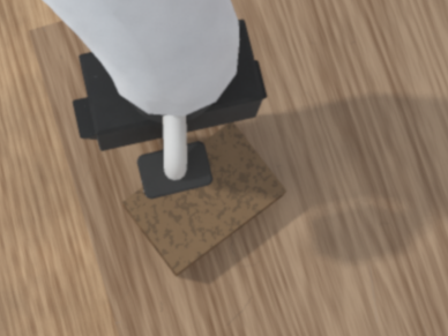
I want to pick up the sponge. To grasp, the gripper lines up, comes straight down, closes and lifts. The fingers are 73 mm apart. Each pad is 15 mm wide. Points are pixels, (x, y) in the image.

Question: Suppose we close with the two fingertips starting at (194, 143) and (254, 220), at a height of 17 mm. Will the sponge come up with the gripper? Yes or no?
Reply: Yes
